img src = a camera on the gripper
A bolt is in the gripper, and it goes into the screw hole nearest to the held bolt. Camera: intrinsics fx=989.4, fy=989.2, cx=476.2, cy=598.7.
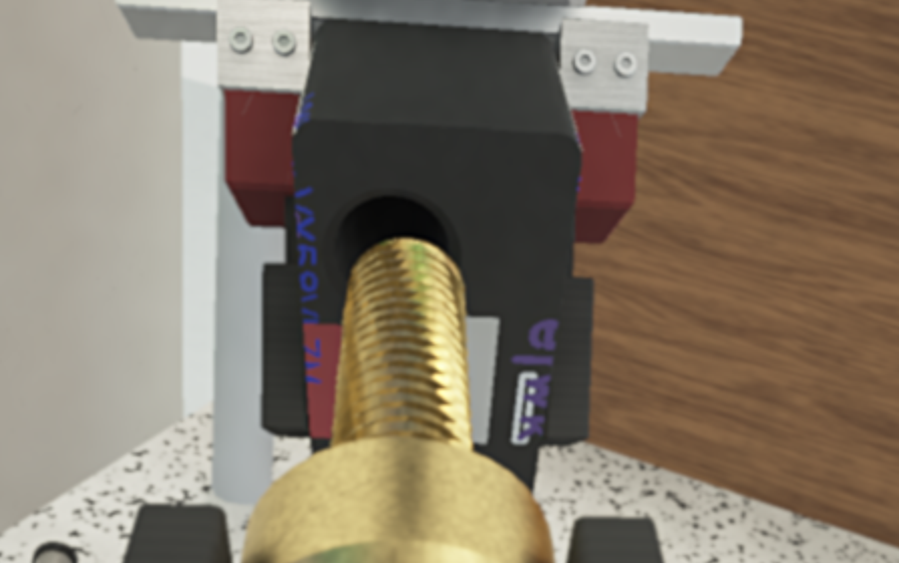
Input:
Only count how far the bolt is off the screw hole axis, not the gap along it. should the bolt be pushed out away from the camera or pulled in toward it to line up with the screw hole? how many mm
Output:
pulled in toward the camera, 2 mm
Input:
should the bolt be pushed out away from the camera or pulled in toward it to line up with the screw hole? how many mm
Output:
pulled in toward the camera, 2 mm
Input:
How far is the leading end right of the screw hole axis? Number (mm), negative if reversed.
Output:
2
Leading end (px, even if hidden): (405, 290)
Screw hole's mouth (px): (392, 257)
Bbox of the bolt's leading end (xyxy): [352, 240, 458, 337]
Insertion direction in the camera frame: [-0.04, -0.72, 0.69]
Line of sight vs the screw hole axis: 27 deg
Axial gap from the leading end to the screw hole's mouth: 8 mm
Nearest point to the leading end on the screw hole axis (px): (391, 281)
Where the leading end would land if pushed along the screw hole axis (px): (406, 266)
